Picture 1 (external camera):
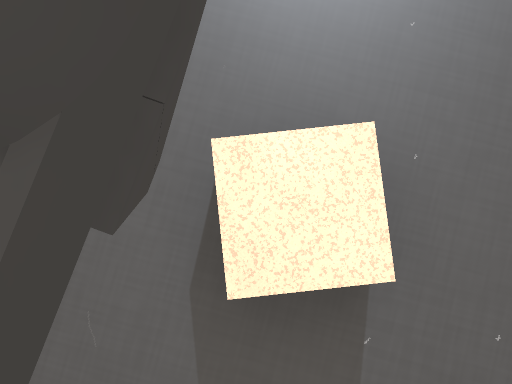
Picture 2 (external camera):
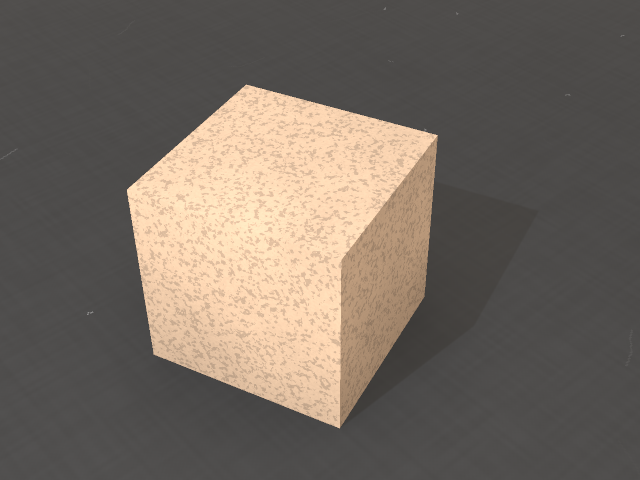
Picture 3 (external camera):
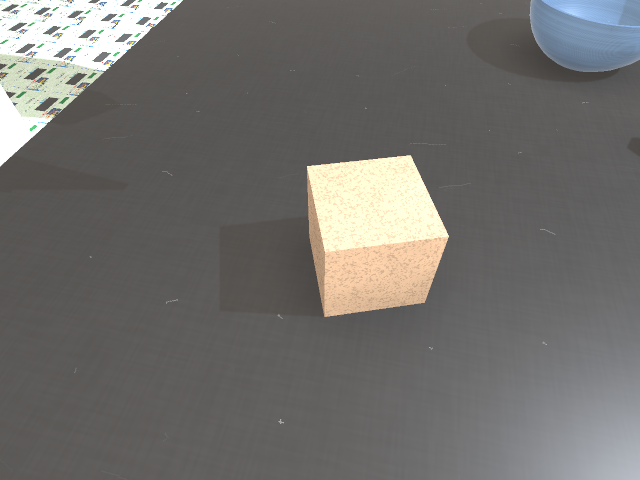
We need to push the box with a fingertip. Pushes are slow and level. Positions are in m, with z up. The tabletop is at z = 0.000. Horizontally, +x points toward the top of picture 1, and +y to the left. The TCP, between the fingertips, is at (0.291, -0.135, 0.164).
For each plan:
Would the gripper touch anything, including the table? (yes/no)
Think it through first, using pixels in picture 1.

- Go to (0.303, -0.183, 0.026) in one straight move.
Path of the gripper's tip: (143, 173) to (296, 195)
Height above the table: 0.164 m to 0.026 m
After 0.106 m, a finger hits the box at (263, 189).
Answer: yes
